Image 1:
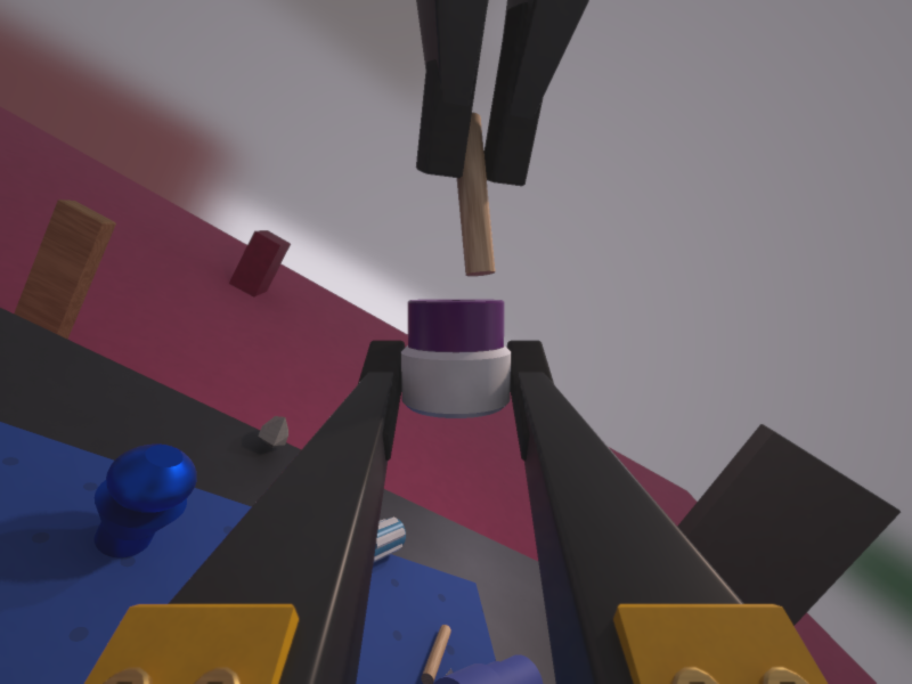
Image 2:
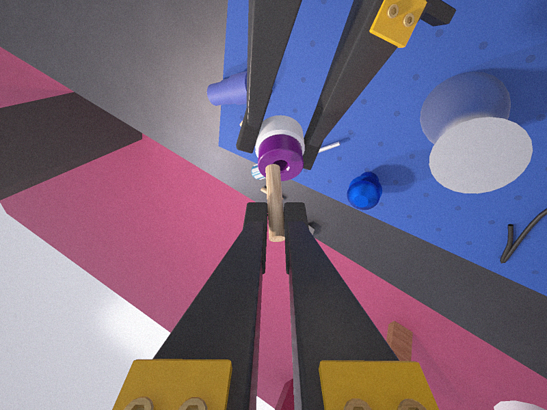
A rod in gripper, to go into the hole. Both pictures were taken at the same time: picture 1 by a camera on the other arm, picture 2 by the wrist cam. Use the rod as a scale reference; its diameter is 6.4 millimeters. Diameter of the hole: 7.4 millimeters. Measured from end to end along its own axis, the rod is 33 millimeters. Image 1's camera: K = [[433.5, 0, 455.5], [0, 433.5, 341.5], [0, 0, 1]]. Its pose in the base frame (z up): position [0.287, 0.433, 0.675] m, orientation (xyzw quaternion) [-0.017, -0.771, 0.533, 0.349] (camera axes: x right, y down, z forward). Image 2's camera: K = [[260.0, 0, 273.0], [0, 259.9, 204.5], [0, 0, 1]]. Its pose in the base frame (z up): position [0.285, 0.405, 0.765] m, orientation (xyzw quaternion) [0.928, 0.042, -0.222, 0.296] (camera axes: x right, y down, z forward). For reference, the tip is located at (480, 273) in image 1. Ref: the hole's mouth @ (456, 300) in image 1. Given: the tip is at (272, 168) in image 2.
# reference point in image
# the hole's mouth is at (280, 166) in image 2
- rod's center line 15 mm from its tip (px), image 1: (473, 204)
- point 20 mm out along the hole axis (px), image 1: (456, 208)
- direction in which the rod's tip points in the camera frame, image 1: [0.09, 1.00, 0.00]
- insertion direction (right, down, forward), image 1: [0.00, 0.99, 0.12]
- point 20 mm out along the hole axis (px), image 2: (282, 200)
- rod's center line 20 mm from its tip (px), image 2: (275, 208)
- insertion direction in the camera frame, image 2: [-0.01, -0.81, 0.59]
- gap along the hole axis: 6 mm
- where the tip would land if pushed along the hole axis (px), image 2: (272, 159)
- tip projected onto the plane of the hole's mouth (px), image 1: (480, 300)
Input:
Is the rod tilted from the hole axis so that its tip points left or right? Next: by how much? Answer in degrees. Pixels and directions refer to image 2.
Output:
2° left
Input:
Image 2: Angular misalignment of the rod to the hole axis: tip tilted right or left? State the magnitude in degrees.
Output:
2° left
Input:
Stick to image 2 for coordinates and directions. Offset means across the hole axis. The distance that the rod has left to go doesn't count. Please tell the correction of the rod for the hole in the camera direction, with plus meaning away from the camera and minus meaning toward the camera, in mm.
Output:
+5 mm
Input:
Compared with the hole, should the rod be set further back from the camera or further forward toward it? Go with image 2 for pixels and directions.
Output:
Further back
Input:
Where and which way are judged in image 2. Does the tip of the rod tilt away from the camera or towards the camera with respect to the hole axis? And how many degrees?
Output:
9° towards
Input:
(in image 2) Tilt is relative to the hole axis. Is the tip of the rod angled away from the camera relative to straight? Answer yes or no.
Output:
no
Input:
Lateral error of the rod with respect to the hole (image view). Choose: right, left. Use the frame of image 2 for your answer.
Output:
Left
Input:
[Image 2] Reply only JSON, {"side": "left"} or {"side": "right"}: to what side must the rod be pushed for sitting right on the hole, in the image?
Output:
{"side": "right"}
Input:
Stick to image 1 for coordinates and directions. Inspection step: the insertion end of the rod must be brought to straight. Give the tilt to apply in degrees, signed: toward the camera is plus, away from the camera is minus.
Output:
-7°
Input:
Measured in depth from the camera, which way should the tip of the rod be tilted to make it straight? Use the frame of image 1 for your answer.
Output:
Away from the camera
